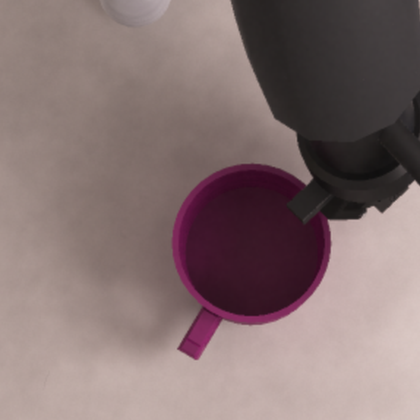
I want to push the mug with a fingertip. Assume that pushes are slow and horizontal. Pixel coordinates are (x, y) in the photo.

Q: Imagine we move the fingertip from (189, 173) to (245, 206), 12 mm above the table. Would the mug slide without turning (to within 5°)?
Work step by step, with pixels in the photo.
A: In the photo, it goes mostly right.
The center of mass is at (246, 257).
The push's line passes above the center of mass.
Pushing right, above the center of mass, turns it clockwise.
Answer: No.
